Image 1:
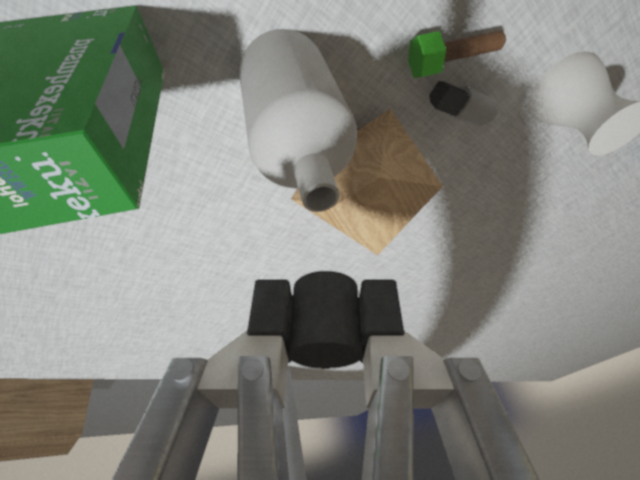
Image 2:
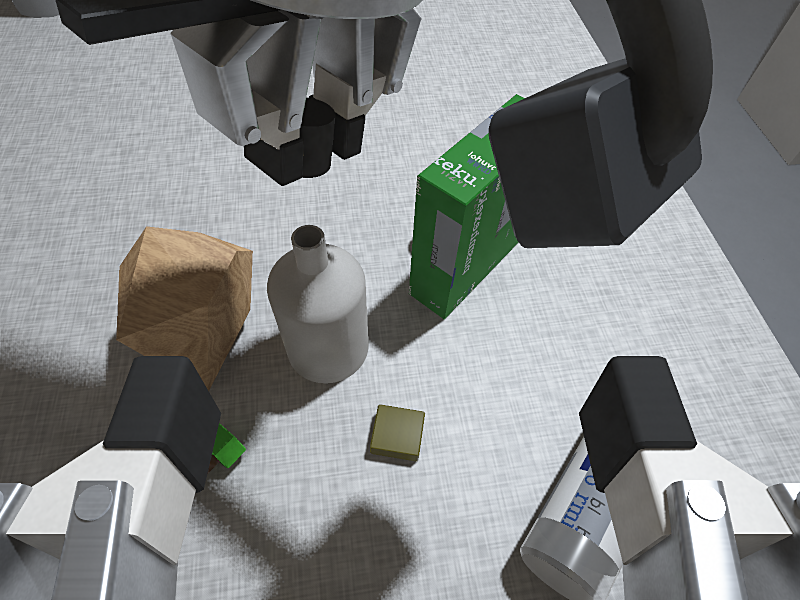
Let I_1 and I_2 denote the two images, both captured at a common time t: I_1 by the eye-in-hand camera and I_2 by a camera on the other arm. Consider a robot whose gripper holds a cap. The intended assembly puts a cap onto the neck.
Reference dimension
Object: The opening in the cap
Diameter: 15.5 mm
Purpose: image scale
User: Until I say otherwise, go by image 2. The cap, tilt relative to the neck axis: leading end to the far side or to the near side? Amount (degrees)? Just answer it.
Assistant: 7° to the near side
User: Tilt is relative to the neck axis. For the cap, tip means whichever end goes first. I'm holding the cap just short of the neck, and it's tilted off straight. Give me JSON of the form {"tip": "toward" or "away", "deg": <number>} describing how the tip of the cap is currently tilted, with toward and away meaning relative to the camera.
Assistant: {"tip": "toward", "deg": 7}
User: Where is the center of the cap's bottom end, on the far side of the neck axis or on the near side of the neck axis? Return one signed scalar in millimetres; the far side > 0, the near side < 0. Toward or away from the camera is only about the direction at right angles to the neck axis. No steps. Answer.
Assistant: 5.4
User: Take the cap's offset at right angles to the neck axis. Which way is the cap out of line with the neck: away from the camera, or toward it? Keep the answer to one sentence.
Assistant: It is out of line away from the camera.
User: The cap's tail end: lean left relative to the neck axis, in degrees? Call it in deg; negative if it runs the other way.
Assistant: -10
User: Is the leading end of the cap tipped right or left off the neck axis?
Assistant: Left
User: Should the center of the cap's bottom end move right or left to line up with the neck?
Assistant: Left
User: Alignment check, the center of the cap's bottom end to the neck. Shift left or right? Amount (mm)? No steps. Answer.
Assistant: 3.7 mm left
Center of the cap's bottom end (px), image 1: [325, 287]
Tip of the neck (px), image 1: [321, 198]
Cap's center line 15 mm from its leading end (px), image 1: [325, 337]
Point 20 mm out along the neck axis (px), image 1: [334, 242]
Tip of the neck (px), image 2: [307, 236]
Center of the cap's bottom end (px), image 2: [304, 162]
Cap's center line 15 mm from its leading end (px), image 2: [306, 125]
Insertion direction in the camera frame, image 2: [-0.03, 0.55, 0.84]
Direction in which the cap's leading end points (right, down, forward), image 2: [-0.18, 0.66, 0.73]
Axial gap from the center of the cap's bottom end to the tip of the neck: 34.2 mm
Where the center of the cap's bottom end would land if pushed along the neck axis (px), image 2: [314, 225]
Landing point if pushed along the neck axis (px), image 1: [304, 206]
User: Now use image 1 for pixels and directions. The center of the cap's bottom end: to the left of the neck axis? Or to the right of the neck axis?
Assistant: Left
